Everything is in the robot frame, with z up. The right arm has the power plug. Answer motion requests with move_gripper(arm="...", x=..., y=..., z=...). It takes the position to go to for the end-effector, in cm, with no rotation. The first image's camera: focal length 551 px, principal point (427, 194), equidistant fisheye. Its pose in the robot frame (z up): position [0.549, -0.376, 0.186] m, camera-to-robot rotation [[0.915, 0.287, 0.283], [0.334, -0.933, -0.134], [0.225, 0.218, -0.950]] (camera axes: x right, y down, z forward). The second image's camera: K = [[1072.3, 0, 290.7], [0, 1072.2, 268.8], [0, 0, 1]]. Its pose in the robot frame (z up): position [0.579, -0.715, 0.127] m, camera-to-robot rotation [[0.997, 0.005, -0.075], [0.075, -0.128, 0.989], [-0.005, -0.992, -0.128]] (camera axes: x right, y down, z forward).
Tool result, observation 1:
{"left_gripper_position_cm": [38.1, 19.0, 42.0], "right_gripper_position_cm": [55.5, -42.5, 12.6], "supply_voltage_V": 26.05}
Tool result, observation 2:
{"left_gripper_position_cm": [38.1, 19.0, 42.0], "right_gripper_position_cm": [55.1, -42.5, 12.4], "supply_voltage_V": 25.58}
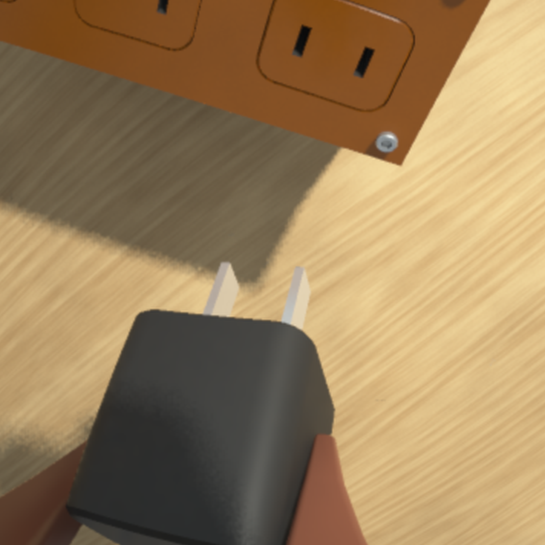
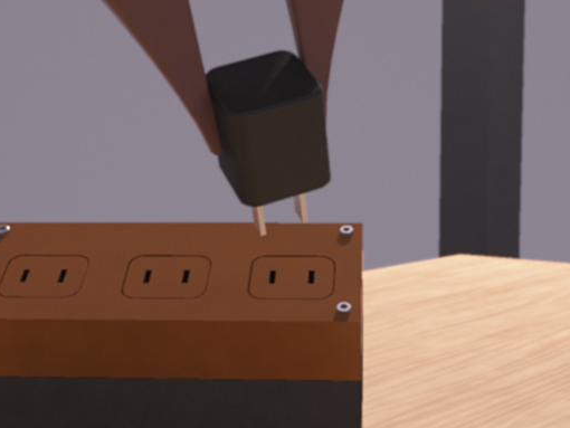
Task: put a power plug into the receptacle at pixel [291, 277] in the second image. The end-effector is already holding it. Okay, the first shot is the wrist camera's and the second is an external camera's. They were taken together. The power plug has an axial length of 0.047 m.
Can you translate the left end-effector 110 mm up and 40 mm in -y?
move_gripper(arm="left", x=38.1, y=15.0, z=53.0)
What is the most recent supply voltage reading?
25.58 V
